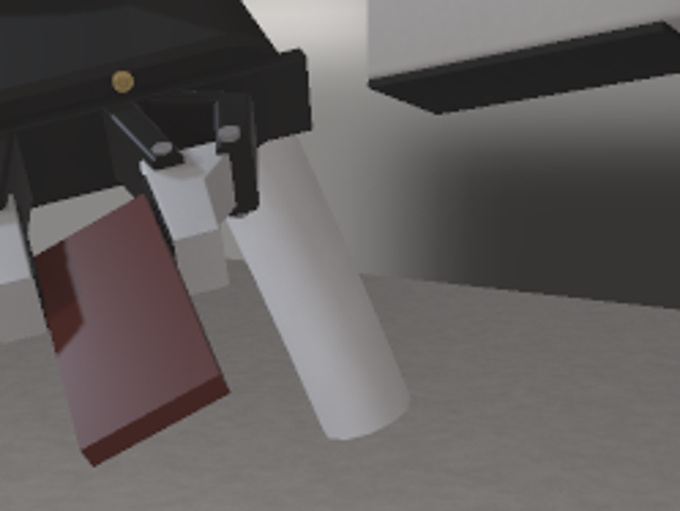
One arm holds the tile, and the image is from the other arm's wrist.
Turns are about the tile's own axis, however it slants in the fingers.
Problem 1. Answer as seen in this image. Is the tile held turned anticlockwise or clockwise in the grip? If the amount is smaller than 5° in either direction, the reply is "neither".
anticlockwise
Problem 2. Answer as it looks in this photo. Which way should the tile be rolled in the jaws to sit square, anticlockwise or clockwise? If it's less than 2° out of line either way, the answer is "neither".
clockwise
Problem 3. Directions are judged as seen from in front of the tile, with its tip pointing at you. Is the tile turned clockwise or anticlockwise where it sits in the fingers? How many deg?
anticlockwise, 18°
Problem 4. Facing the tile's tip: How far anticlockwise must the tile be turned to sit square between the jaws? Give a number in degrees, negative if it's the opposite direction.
-18
